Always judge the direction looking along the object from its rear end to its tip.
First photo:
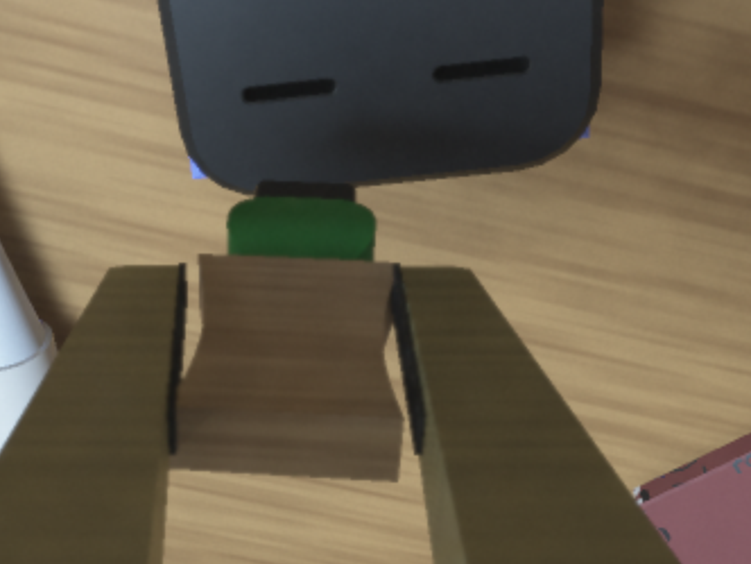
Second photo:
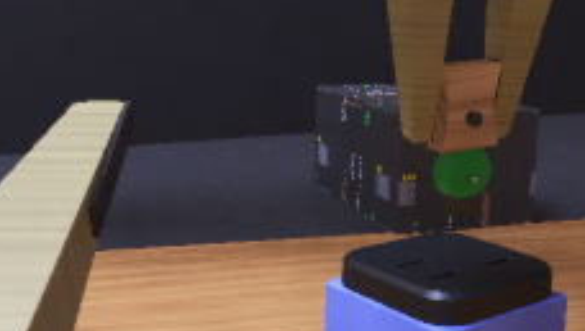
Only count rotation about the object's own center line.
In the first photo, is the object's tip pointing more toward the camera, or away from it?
away
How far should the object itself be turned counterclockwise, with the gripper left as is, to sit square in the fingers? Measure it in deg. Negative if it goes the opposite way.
0
